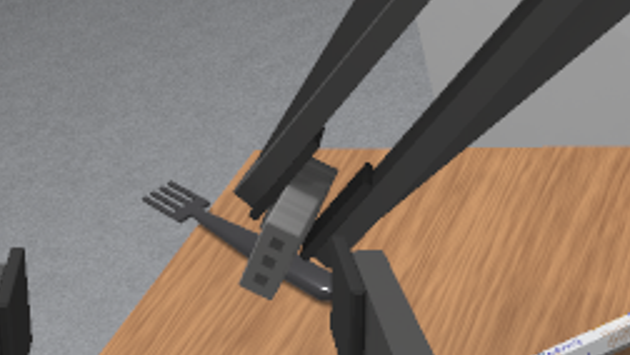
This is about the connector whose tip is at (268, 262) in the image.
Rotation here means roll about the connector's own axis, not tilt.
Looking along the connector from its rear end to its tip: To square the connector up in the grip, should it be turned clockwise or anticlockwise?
anticlockwise

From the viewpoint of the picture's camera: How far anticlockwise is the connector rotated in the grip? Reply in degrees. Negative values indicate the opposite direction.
16
